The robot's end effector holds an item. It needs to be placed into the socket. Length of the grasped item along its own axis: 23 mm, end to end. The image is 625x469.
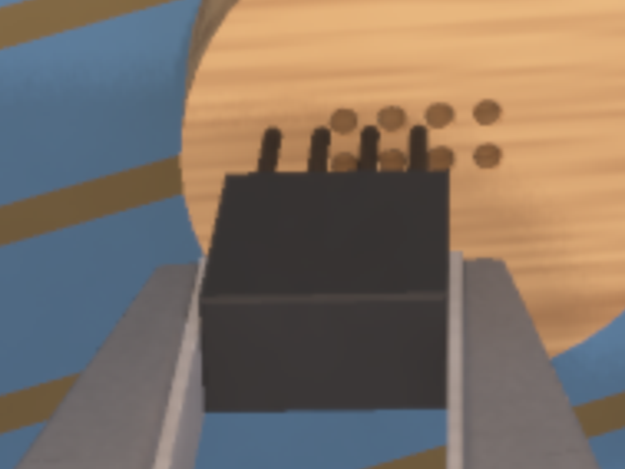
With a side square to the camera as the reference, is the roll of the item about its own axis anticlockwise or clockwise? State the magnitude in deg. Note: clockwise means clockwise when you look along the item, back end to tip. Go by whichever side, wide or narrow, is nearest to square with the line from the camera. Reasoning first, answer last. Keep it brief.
Across its tip, its midline runs from [266, 157] to [426, 155]
Square to the camera, that would run from [266, 148] to [426, 164]
So it's rolled about 7° anticlockwise
So: 7° anticlockwise

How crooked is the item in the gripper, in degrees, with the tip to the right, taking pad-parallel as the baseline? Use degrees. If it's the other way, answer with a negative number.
0

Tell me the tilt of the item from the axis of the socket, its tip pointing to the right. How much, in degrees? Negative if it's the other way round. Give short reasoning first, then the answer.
Tip at [346, 156]
20 mm back along its center line: [328, 322]
If it were straight, that would be at [359, 319]
The difference has a component of 31.6 px to the left
At about 16.19 px/mm, that's 31.6 / 16.19 = 2.0 mm
Its back end leans asin(2.0 / 20) = 6° that way, so its tip points to the right
So: 6
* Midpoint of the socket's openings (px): [416, 140]
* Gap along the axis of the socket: 1.7 mm
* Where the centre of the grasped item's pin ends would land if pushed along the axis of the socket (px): [345, 144]
